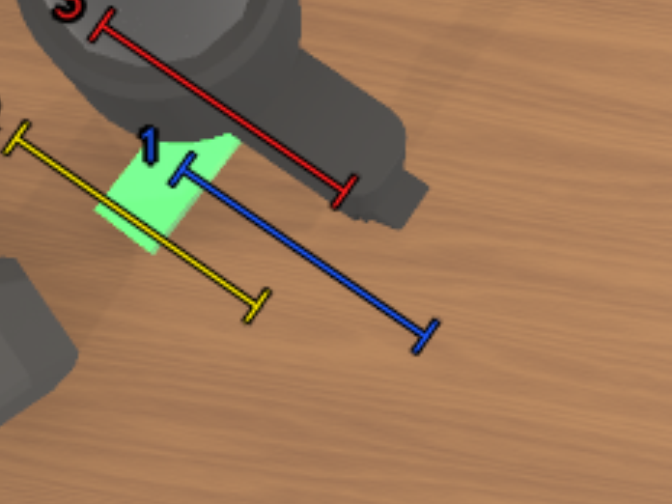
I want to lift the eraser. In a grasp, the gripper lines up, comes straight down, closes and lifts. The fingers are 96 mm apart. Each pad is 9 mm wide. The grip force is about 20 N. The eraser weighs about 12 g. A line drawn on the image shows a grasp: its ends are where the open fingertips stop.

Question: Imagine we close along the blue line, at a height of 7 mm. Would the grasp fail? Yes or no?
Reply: Yes
